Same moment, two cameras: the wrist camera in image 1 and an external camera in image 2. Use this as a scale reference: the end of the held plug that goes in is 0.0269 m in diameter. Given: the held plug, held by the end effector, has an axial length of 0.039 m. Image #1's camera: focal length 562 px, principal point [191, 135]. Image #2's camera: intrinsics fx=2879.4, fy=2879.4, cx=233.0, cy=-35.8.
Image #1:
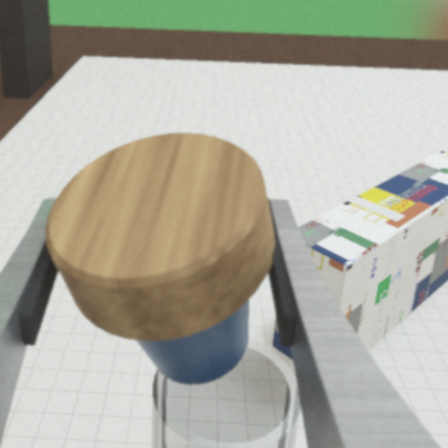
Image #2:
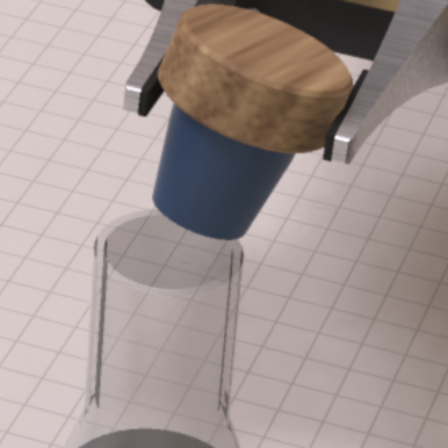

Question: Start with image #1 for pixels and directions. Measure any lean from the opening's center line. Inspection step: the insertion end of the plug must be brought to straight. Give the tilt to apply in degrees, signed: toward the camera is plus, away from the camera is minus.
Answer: 15°
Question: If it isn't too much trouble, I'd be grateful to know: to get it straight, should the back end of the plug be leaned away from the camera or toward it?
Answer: Away
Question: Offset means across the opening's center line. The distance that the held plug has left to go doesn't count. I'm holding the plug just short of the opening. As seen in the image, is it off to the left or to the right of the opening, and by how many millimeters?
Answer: To the left, 6.3 mm
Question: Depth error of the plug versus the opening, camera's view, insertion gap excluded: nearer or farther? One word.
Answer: farther
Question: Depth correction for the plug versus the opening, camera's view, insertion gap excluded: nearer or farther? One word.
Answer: nearer
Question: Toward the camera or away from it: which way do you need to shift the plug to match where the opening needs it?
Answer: Toward
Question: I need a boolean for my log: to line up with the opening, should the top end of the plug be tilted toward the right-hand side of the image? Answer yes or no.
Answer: yes
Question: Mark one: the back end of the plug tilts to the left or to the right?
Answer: left
